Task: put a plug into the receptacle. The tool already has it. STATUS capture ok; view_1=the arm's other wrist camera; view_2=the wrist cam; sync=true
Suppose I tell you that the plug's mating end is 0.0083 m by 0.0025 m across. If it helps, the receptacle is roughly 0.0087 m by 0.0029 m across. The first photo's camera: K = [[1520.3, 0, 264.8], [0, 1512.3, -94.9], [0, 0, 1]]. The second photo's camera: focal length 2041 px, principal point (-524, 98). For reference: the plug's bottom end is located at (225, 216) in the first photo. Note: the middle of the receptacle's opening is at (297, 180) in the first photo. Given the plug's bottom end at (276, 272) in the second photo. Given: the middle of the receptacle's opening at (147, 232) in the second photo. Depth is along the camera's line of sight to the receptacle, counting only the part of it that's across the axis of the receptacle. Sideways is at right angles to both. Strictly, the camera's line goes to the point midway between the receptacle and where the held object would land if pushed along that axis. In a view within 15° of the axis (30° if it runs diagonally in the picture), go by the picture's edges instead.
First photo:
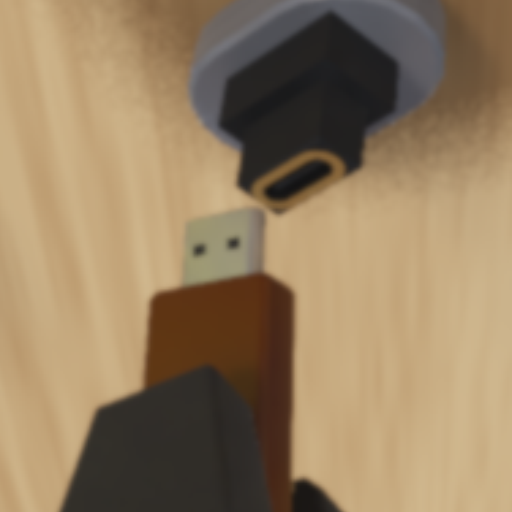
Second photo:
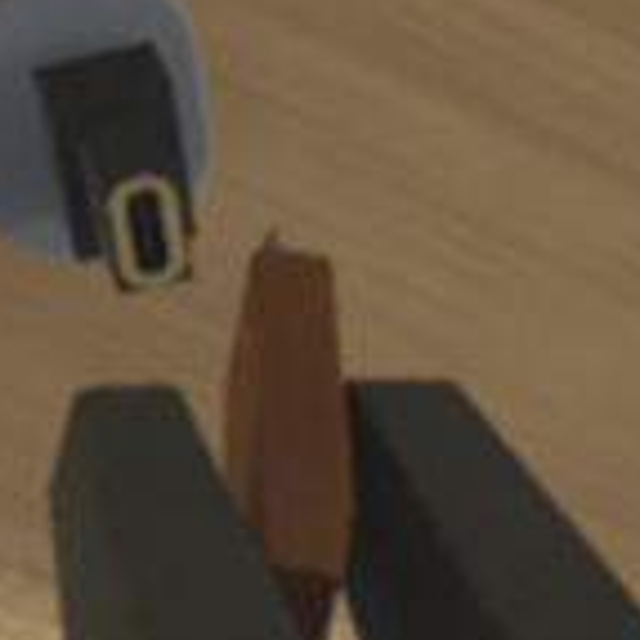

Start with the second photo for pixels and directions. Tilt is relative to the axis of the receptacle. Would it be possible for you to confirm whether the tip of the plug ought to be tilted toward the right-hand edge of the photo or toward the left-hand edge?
It ought to be tilted toward the left-hand edge.

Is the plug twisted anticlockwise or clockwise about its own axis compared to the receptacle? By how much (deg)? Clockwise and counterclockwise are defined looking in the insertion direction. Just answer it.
clockwise, 16.3°

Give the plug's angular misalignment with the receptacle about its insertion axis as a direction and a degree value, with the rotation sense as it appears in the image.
clockwise 16.3 deg

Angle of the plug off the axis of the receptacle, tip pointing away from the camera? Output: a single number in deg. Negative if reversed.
11.2

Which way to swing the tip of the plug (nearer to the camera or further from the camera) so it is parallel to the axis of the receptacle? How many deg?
nearer, 11.2°
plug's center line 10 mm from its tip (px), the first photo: (220, 324)
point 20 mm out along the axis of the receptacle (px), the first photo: (275, 358)
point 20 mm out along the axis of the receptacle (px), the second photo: (217, 398)
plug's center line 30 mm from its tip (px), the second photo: (285, 522)
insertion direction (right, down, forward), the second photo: [0.04, -0.53, 0.85]
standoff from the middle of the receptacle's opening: 9 mm
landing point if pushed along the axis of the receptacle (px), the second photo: (242, 204)
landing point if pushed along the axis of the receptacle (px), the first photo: (237, 144)
